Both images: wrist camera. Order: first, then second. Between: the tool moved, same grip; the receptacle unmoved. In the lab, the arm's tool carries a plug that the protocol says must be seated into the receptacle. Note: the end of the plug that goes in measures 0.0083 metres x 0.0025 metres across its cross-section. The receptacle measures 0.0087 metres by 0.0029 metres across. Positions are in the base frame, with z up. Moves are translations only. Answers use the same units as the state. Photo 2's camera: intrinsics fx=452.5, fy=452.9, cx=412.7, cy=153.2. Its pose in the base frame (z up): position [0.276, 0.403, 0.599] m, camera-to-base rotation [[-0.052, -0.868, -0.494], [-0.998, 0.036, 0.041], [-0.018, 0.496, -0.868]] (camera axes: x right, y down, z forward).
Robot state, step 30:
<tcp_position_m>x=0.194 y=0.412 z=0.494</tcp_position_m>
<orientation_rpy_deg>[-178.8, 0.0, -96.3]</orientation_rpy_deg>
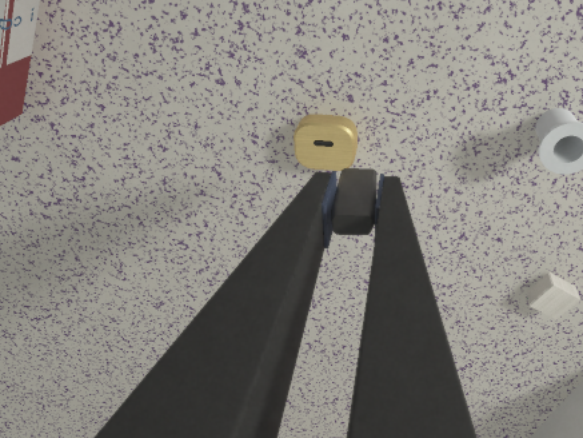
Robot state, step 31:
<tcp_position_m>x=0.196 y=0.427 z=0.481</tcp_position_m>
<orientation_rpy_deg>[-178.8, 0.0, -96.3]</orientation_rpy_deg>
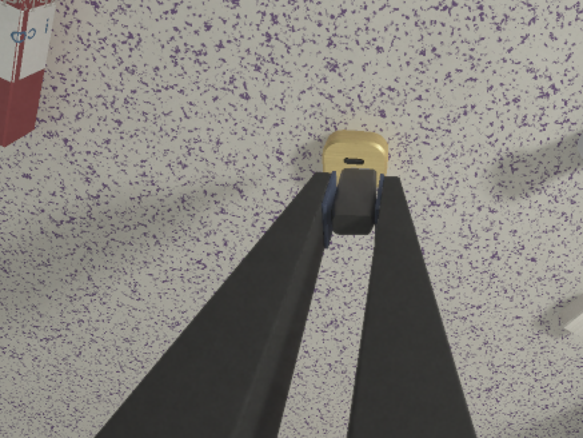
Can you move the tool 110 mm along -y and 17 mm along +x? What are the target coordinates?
x=0.213 y=0.317 z=0.481
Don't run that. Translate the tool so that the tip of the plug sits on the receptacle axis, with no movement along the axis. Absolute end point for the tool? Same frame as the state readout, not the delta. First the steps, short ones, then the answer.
Now at x=0.196 y=0.427 z=0.481
Move by x=-0.008 y=0.006 z=0.000
x: 0.196 - 0.008 = 0.188
y: 0.427 + 0.006 = 0.433
z: 0.481 + 0.000 = 0.481
Answer: x=0.188 y=0.433 z=0.481
